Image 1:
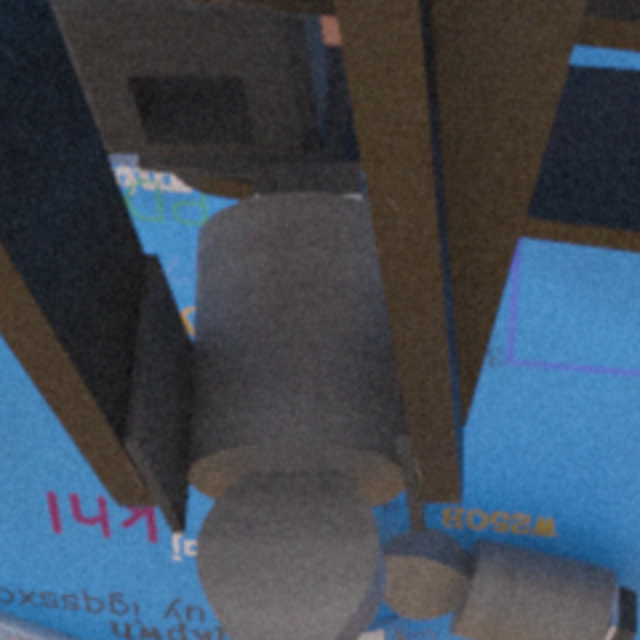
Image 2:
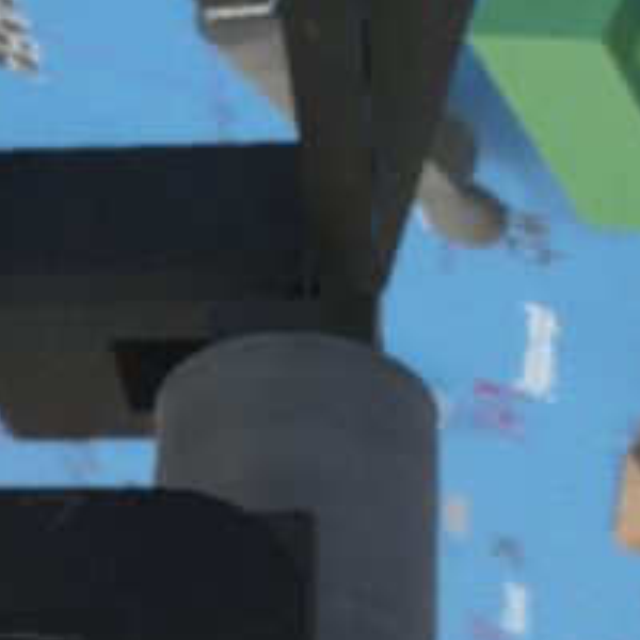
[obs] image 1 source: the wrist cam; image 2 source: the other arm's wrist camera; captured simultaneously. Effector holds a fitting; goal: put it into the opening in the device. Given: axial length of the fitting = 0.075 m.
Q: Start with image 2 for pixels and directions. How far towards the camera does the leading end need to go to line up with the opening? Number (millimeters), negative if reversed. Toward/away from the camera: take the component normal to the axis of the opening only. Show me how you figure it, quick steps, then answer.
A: Image 2: leading end at (300, 337), opening at (194, 376)
Image 1: leading end at (314, 191), opening at (193, 110)
Let g be the gap along the axis, d the offset away from image 2's camera, and s the offset to the right in image 2
s ≈ 9.4 mm
In image 2 it looks -3.7 mm out along the axis: 0.87 g + 0.49 d - 0.01 s = -3.7
In image 1 it looks 16.5 mm across the axis (right is positive): -0.99 d + 0.11 s = 16.5
Solving: g = 4.7 mm, d = -15.6 mm
Final answer: -15.6
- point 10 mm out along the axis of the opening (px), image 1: (186, 177)
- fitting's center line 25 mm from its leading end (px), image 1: (304, 362)
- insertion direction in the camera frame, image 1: [0.00, -0.88, 0.47]
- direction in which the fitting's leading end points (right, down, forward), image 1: [0.00, -0.88, 0.47]
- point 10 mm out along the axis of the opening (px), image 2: (189, 472)
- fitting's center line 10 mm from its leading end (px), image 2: (298, 441)
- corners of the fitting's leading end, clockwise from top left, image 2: (214, 301), (370, 294), (380, 372), (234, 378)
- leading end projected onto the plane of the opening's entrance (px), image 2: (300, 291)
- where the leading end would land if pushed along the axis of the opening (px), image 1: (316, 161)
